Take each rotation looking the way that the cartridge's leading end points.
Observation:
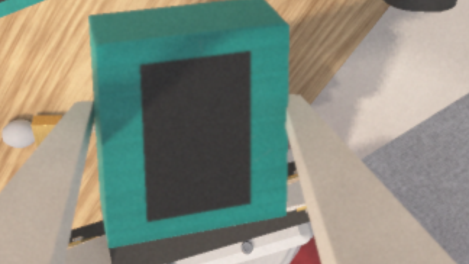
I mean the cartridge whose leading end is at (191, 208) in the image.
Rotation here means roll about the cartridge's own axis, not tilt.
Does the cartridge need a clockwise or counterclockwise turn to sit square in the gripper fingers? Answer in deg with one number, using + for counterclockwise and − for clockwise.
-12
